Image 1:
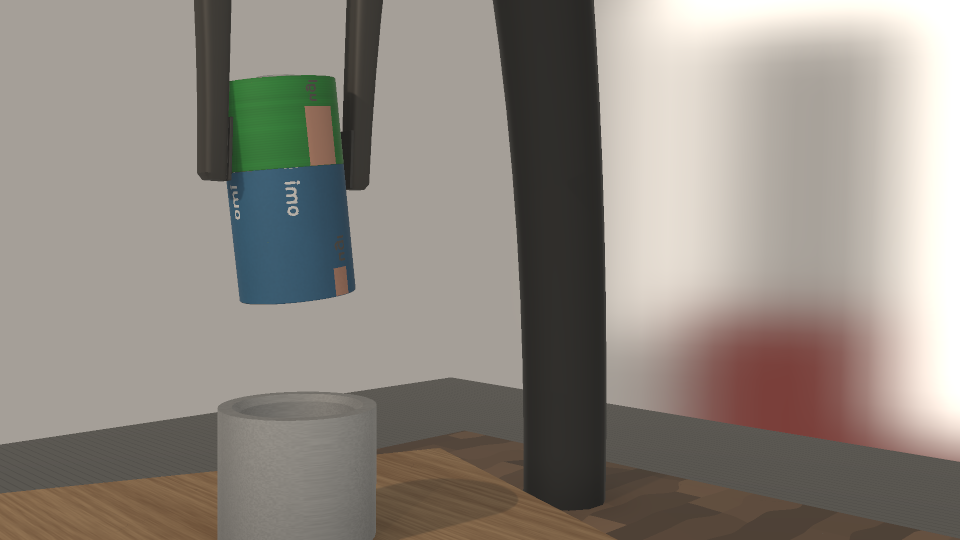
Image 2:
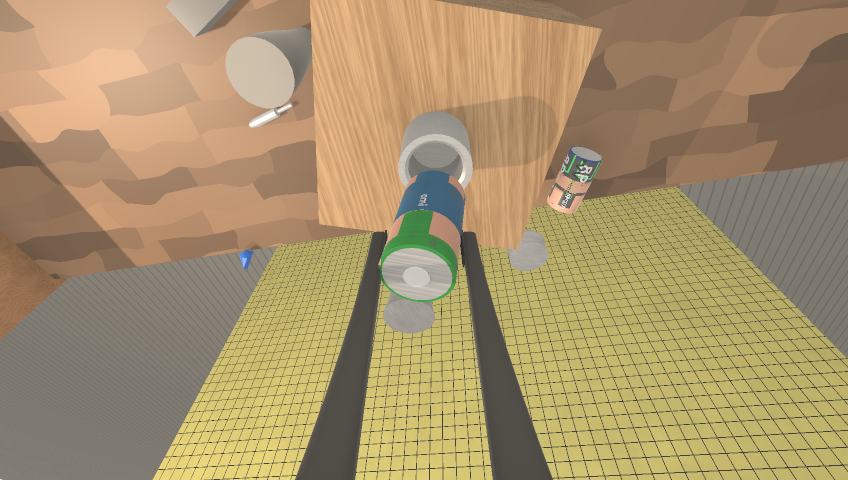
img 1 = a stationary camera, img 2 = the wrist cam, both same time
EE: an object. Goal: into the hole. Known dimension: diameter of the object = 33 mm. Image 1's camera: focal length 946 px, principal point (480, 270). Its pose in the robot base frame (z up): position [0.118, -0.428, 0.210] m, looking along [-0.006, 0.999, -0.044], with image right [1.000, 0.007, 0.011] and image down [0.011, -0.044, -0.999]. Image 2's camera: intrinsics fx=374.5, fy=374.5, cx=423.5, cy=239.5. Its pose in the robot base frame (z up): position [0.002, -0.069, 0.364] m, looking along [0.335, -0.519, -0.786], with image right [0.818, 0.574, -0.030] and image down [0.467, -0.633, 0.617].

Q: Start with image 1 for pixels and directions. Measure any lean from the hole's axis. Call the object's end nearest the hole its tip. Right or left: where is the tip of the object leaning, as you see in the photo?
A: right
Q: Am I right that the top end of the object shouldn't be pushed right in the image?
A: No
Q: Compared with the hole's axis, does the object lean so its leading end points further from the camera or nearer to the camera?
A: Further
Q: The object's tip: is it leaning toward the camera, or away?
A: away
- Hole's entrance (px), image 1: (298, 405)
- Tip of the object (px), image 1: (298, 295)
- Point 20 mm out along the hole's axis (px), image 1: (298, 336)
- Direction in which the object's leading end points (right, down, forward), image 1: [0.08, 0.99, 0.12]
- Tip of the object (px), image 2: (434, 197)
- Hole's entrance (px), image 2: (435, 169)
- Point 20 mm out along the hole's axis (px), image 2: (435, 186)
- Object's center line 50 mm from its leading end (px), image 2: (420, 258)
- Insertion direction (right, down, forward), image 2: [0.03, -0.62, 0.79]
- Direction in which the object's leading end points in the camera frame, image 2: [0.15, -0.62, 0.77]
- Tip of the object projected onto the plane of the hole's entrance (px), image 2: (435, 169)
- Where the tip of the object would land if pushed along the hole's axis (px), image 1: (298, 405)
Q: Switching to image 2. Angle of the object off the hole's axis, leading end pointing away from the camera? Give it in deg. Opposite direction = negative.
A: -0.6
